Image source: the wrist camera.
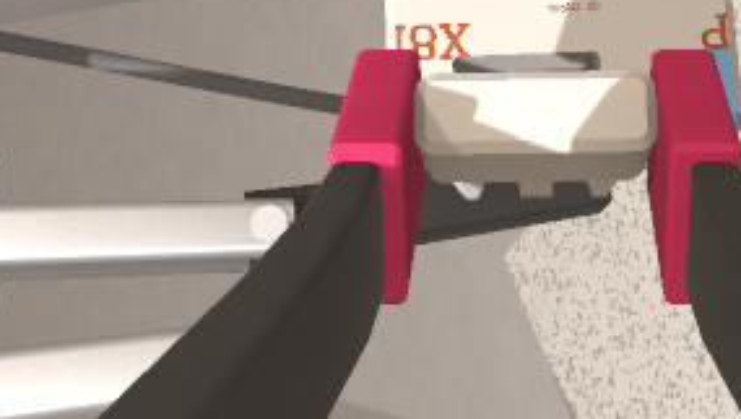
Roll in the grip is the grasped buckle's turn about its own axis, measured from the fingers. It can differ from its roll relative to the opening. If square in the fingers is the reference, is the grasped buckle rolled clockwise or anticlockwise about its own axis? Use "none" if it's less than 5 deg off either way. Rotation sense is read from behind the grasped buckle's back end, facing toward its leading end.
none
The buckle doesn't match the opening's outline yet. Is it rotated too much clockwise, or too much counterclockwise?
It's rotated too much clockwise.
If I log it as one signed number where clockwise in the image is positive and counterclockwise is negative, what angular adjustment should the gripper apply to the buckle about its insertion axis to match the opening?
-2°
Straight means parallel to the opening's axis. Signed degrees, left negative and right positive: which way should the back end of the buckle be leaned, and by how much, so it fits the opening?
+4°
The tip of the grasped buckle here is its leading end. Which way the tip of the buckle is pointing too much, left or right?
It points too much to the right.
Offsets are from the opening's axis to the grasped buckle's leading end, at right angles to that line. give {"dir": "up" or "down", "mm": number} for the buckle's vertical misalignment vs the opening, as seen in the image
{"dir": "down", "mm": 15.5}
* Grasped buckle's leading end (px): [535, 177]
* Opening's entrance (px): [527, 73]
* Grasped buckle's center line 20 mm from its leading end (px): [535, 141]
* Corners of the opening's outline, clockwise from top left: [452, 56], [599, 50], [602, 90], [454, 96]
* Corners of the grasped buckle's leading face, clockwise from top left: [464, 158], [606, 156], [607, 196], [464, 198]
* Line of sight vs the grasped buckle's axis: 10 deg
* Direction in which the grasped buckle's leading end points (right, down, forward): [0.00, 0.29, 0.96]
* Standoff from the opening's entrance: 11.9 mm
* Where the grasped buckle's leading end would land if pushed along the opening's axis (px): [528, 194]
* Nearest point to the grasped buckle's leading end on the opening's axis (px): [534, 47]
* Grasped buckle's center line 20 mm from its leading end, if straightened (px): [550, 141]
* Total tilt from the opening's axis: 4 deg
